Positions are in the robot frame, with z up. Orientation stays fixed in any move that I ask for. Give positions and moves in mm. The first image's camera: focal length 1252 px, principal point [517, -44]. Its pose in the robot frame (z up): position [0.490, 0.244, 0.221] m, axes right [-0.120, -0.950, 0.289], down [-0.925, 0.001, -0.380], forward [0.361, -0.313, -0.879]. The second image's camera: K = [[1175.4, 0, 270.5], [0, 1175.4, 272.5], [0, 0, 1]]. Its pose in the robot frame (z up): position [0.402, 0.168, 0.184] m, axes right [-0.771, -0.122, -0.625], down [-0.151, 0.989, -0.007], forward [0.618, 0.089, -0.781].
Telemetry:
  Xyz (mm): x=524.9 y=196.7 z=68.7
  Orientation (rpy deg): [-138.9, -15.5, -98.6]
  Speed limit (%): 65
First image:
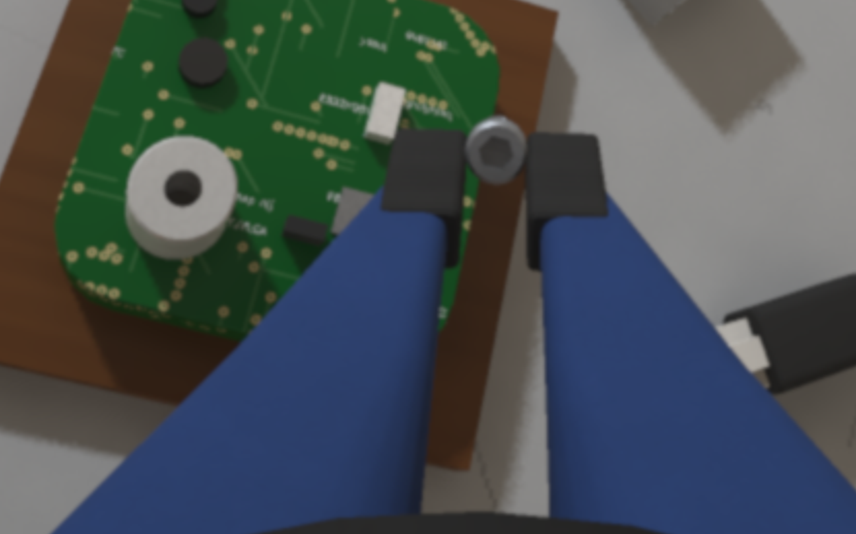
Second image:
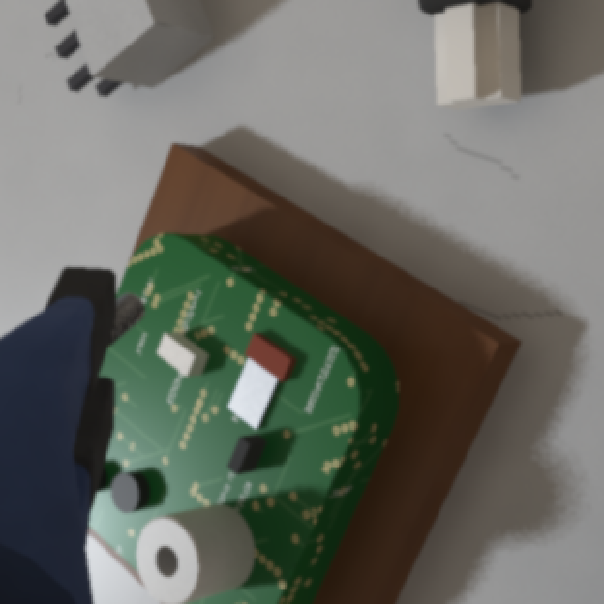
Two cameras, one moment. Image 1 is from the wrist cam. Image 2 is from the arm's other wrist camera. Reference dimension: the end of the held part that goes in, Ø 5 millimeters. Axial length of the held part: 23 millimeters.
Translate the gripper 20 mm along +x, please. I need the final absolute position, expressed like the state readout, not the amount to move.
x=544.9 y=196.7 z=68.7
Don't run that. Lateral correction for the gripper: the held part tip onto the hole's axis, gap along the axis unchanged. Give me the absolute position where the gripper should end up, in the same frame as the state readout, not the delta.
x=522.2 y=239.1 z=68.7
